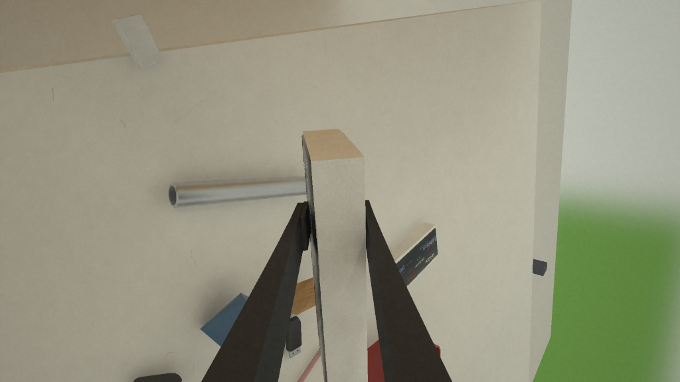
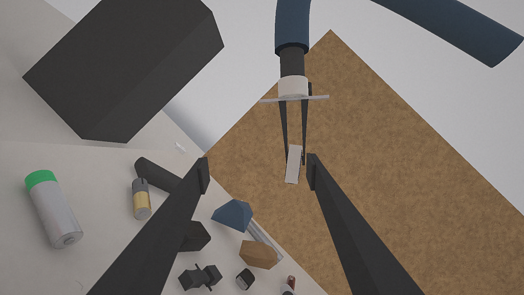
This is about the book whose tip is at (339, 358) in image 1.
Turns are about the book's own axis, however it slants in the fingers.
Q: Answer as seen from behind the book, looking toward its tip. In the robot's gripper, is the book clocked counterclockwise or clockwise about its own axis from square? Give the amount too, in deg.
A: 9° counterclockwise

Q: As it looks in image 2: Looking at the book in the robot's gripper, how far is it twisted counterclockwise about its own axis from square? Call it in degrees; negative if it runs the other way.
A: -9

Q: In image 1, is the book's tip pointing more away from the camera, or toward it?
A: away

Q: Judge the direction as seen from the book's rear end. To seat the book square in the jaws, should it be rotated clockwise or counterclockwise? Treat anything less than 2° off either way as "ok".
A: clockwise
